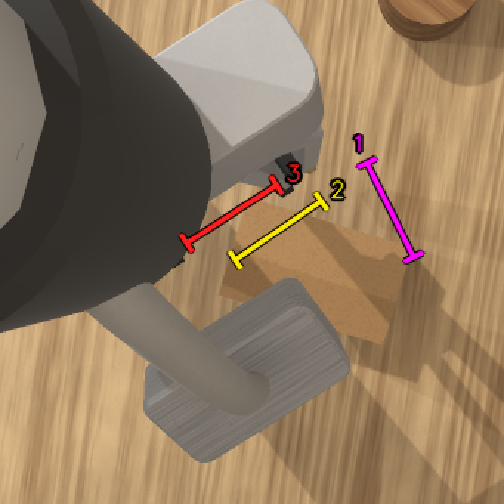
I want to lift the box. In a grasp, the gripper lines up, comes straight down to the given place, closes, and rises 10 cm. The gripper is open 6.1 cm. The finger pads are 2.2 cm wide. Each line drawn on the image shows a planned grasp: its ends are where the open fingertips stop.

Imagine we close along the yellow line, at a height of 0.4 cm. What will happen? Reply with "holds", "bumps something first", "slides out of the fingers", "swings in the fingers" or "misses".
bumps something first
